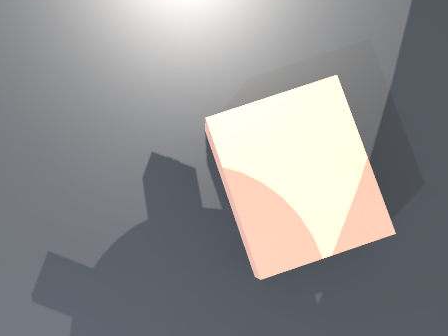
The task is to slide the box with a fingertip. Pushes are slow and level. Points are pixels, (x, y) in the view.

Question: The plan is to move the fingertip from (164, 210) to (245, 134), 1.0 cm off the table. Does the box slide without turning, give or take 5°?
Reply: No
